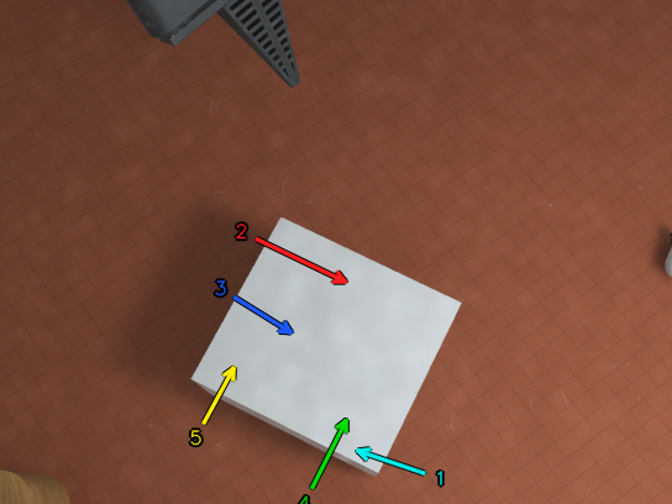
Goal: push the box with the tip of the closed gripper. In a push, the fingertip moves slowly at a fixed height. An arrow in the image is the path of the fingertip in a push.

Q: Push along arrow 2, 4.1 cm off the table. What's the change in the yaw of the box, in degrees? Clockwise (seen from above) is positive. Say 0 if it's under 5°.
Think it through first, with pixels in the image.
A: The push goes from (257, 239) to (344, 281).
In the image, it goes mostly right.
The center of mass is at (329, 351).
The push's line passes above the center of mass.
Pushing right, above the center of mass, turns it clockwise.
Answer: 24
